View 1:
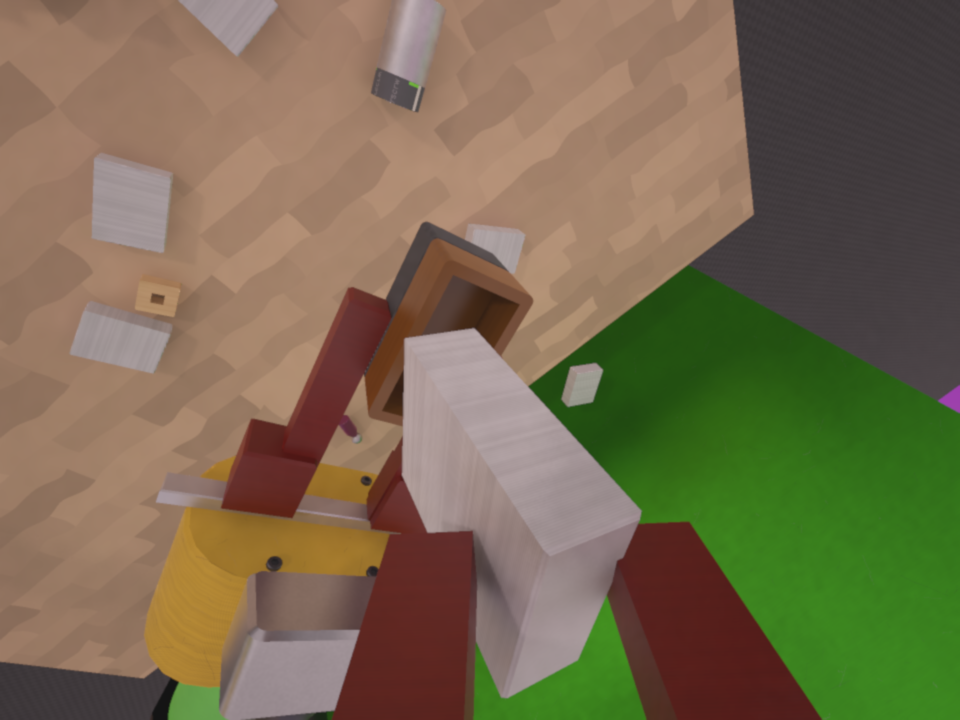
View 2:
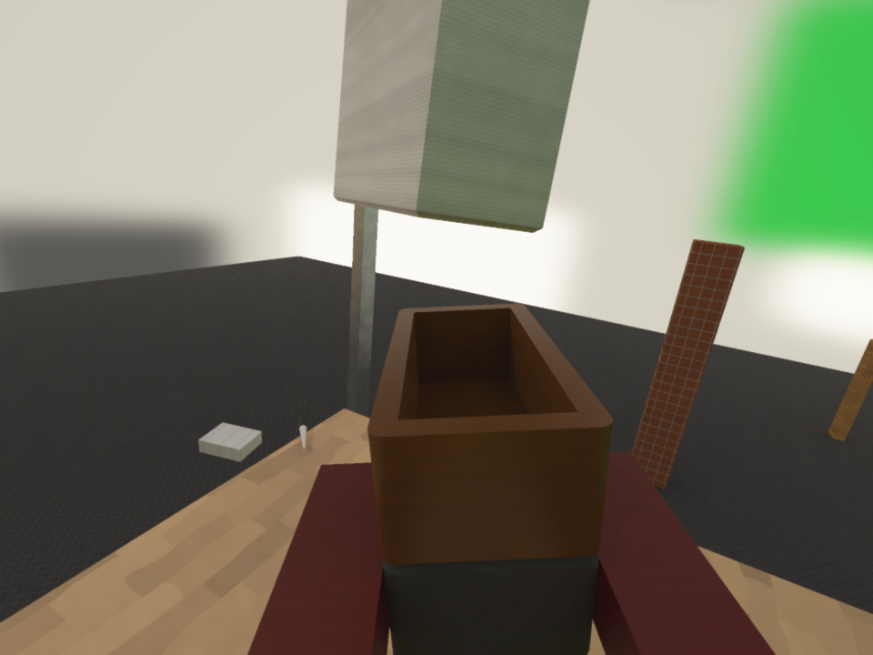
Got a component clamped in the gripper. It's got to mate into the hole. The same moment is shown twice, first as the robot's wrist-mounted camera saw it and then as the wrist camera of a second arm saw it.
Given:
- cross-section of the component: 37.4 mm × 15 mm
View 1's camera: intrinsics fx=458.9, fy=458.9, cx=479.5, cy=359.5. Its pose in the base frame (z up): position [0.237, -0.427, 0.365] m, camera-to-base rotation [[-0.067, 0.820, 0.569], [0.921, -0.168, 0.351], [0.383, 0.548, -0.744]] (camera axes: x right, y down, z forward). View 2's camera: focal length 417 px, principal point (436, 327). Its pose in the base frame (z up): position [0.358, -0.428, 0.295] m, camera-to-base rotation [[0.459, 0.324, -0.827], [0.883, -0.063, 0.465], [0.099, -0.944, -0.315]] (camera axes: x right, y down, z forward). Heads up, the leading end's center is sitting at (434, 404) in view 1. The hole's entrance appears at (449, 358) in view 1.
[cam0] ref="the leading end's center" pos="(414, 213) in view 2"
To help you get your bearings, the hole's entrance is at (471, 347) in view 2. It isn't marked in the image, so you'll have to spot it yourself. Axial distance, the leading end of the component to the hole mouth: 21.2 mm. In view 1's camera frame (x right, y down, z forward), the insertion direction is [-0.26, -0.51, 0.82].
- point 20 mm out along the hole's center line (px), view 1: (467, 403)
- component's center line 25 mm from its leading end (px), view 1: (484, 485)
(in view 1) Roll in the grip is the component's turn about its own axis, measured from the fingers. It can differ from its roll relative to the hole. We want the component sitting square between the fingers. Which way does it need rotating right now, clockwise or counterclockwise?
It needs rotating counterclockwise, by 11°.
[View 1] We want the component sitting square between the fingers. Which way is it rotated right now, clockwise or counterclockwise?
Right now it's rotated clockwise, by 11°.
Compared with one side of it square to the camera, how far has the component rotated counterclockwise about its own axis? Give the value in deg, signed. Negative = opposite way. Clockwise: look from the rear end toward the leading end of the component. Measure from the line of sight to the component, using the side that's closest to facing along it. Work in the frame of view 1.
-27
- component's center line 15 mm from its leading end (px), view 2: (429, 94)
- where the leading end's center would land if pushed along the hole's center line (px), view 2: (422, 354)
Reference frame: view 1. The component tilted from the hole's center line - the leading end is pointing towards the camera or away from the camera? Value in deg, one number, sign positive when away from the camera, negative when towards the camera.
-6
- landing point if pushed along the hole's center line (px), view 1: (419, 356)
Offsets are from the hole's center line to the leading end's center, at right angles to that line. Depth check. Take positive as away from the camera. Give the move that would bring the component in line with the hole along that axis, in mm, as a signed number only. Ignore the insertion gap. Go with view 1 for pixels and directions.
+3.7
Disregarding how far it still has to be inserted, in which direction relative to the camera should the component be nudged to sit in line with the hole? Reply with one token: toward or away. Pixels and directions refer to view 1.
away
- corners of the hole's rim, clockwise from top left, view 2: (413, 312), (510, 307), (578, 412), (397, 420)
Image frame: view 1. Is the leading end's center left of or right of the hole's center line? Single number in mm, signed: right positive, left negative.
-7.1
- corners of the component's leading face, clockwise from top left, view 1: (406, 339), (469, 330), (456, 456), (404, 470)
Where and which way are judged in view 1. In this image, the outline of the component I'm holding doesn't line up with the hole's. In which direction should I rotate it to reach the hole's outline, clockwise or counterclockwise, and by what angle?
Clockwise, 24°.
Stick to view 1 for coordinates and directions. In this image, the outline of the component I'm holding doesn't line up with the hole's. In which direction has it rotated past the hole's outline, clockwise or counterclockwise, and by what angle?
Counterclockwise, 24°.
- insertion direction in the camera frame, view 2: [0.05, 0.95, 0.32]
